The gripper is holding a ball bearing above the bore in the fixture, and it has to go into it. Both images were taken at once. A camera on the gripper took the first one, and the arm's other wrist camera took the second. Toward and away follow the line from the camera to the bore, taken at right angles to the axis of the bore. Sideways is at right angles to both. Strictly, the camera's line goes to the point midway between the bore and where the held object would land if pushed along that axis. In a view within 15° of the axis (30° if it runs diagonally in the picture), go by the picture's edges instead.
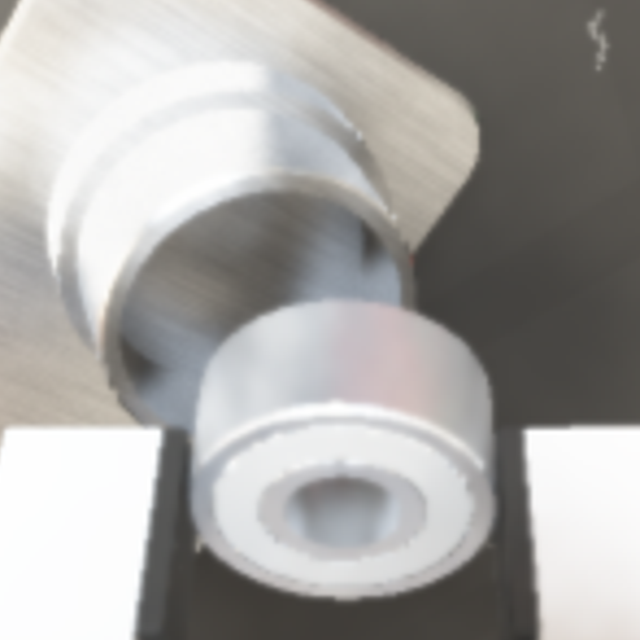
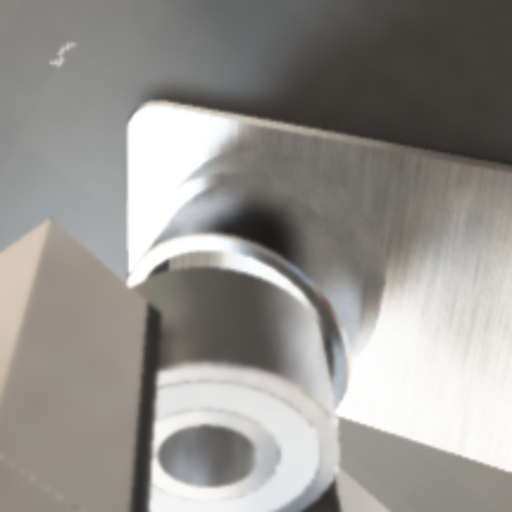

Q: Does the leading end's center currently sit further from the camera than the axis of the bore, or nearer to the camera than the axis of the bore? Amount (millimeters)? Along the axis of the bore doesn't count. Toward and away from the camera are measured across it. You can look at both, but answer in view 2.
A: Nearer, 6.4 mm
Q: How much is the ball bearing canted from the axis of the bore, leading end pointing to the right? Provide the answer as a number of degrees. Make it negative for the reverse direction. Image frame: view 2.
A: -22
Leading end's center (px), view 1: [345, 408]
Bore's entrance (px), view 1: [264, 326]
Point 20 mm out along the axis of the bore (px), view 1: [321, 445]
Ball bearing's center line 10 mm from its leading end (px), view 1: [343, 489]
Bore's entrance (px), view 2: [229, 340]
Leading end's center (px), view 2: [206, 353]
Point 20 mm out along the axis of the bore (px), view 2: [172, 463]
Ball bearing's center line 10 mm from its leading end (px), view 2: [206, 432]
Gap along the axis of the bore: 10.0 mm
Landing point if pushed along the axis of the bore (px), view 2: [231, 300]
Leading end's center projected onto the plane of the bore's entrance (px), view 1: [317, 352]
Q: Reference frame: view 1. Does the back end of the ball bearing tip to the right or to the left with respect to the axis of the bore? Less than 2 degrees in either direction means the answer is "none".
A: Left
